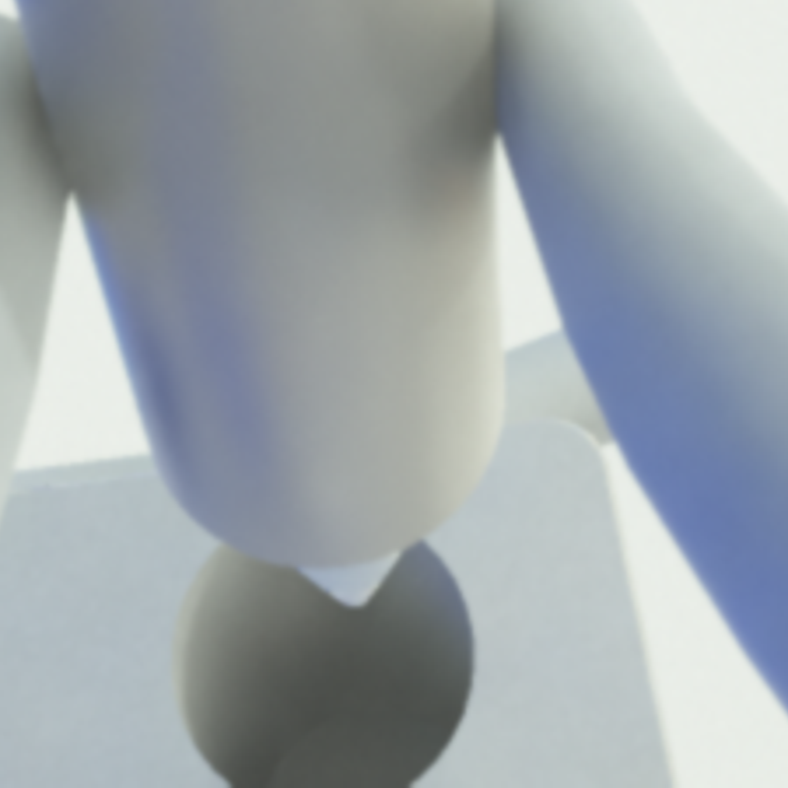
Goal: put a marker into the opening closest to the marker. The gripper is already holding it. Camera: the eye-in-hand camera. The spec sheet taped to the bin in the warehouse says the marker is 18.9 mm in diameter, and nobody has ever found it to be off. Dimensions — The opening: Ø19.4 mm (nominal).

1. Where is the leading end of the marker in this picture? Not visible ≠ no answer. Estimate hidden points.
[354, 590]
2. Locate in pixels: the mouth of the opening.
[321, 650]
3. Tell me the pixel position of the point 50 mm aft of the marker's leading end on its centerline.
[278, 125]
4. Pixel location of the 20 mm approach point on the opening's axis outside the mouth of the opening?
[280, 517]
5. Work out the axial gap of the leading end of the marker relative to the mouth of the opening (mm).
8 mm
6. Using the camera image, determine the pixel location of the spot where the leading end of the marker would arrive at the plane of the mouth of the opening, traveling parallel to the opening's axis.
[366, 638]
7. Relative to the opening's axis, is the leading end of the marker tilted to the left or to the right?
left
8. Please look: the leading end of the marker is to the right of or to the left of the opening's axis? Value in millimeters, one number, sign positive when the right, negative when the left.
3
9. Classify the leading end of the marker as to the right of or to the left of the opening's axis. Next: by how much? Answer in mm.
right, 3 mm
